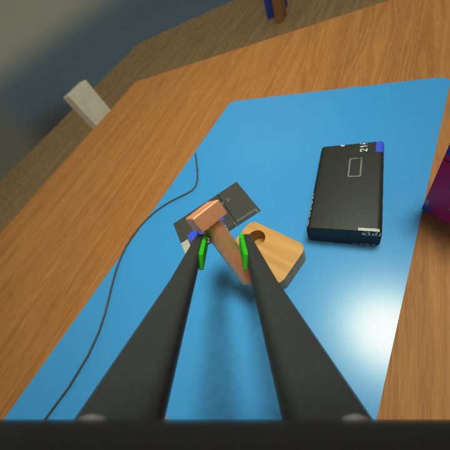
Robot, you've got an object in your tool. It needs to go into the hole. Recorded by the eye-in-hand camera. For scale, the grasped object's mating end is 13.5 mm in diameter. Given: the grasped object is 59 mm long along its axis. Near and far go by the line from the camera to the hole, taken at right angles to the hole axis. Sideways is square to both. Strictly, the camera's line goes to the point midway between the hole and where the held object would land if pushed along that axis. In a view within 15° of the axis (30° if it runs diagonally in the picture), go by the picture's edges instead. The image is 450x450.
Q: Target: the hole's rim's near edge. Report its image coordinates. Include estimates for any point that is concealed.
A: (260, 244)

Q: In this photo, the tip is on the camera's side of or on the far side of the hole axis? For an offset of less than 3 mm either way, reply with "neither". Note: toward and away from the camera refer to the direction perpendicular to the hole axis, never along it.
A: camera's side

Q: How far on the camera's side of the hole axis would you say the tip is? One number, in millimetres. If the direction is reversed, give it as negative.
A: 35.2

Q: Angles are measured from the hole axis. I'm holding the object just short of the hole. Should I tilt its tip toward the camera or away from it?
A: Away from the camera.

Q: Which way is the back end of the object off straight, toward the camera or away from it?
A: Away from the camera, by 33°.

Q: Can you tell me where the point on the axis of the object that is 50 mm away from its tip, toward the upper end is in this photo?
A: (209, 221)

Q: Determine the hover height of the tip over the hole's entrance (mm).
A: 13.0 mm

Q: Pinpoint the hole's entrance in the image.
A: (256, 238)

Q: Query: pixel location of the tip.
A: (250, 279)

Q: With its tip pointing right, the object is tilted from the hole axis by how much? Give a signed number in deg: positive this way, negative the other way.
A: 1

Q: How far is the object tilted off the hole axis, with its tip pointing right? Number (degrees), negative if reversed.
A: 1

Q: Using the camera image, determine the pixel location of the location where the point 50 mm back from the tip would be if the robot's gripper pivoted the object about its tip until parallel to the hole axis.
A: (222, 244)

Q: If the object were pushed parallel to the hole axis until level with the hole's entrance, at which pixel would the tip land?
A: (255, 285)

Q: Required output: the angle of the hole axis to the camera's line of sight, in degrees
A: 35°

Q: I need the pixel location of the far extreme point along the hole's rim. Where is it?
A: (251, 232)

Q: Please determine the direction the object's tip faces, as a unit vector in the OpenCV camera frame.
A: [0.55, 0.79, 0.27]
